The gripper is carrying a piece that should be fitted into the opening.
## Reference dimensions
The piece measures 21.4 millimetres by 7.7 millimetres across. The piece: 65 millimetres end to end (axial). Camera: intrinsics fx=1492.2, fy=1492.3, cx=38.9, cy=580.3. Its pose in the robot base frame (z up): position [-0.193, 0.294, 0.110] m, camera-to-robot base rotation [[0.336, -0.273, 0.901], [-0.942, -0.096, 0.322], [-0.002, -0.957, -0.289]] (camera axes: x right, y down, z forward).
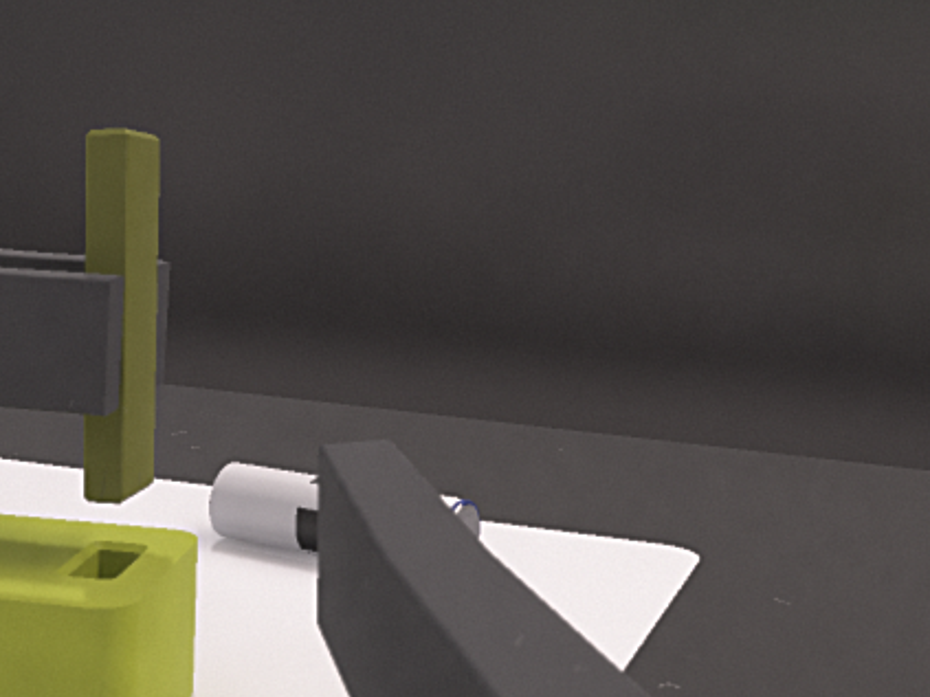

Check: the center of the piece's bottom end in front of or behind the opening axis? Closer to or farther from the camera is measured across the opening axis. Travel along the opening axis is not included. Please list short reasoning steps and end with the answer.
Lower end at [119, 494], opening at [103, 559]
Gap along the axis ≈ 11.6 mm
Pushed straight in, it lands at [118, 554]
Its miss has a component of 5.3 px away from the viewer
Scale that way ≈ 1.44 px/mm
Offset = 5.3 / 1.44 = 3.7 mm
Answer: Behind

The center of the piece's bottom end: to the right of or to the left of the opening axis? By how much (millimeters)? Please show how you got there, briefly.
Lower end at [119, 494], opening at [103, 559]
Gap along the axis ≈ 11.6 mm
Pushed straight in, it lands at [118, 554]
Its miss has a component of 14.6 px to the right
Scale that way ≈ 5.28 px/mm
Offset = 14.6 / 5.28 = 2.8 mm
Answer: 2.8 mm right

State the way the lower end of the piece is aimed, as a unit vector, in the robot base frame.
[-0.06, -0.02, -1.00]

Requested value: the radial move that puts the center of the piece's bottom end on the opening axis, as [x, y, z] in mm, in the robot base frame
[-4.3, 1.6, 0.0]

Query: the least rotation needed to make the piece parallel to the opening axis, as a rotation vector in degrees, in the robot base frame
[1, -3, 0]

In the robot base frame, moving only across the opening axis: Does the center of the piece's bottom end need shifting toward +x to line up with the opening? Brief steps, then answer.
Move to the right ≈ -2.8 mm, along [0.29, -0.96, 0.00]
Move away from the viewer ≈ -3.7 mm, along [0.96, 0.29, 0.00]
x: -2.8 × 0.29 + -3.7 × 0.96 = -4.4 mm
Answer: No

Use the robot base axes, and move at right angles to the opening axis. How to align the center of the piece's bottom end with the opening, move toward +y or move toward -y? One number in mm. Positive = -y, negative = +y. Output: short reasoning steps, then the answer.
Move to the right ≈ -2.8 mm, along [0.29, -0.96, 0.00]
Move away from the viewer ≈ -3.7 mm, along [0.96, 0.29, 0.00]
y: -2.8 × -0.96 + -3.7 × 0.29 = 1.6 mm
Answer: -1.6

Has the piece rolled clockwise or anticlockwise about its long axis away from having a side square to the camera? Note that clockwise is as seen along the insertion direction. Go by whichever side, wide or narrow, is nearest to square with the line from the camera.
Clockwise

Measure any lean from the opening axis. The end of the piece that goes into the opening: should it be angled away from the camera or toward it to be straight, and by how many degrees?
Away from the camera, 3°

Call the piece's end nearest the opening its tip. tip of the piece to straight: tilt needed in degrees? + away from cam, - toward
+3°

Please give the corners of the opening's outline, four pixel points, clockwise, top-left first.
[61, 573], [99, 542], [143, 546], [108, 577]

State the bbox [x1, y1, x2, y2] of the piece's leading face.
[87, 485, 149, 504]

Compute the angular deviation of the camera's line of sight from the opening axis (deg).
74

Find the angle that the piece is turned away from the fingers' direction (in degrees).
87

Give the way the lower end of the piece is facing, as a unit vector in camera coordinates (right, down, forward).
[0.00, 0.97, 0.23]

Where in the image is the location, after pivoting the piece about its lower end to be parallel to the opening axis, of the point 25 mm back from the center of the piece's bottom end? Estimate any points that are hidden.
[121, 361]

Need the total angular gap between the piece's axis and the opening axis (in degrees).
3
